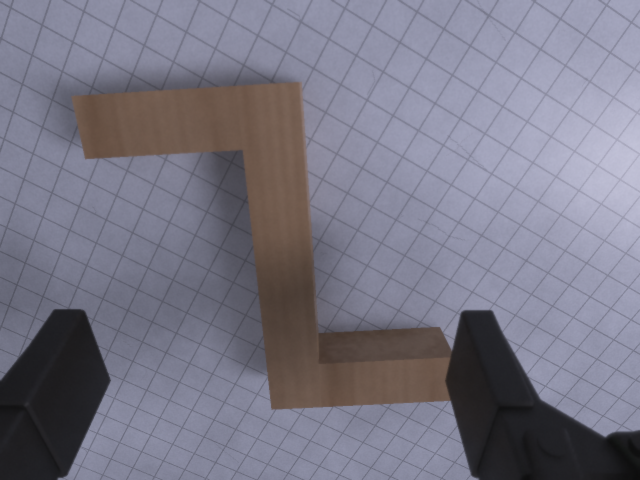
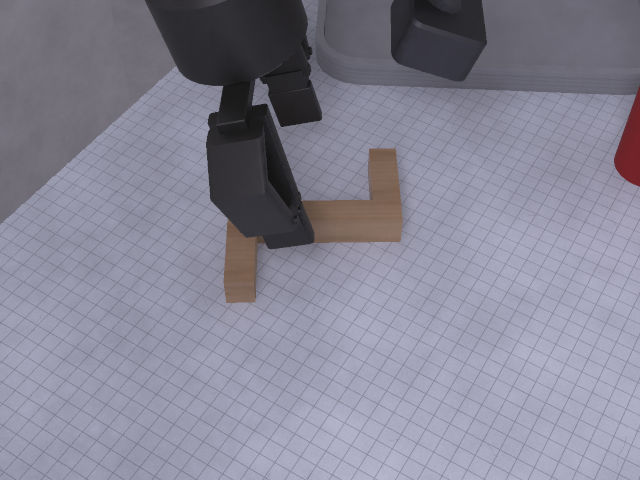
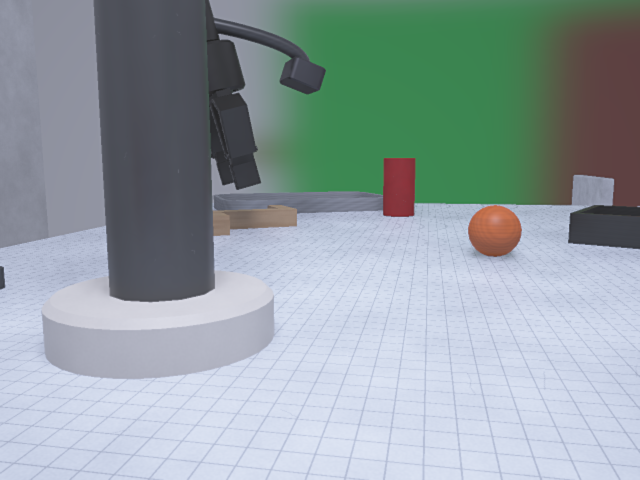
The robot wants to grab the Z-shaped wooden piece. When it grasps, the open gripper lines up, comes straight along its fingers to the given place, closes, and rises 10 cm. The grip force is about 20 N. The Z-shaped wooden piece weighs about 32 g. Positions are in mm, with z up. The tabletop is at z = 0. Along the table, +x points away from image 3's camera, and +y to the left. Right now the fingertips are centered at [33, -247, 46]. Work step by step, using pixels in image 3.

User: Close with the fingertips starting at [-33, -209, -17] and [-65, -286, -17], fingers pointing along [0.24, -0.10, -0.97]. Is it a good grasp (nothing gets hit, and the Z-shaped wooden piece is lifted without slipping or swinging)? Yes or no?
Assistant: Open fingertips: [191, 255] and [270, 261]
Their height above the table: -17 mm
Way in: a finger hits the table at [262, 244].
Answer: No
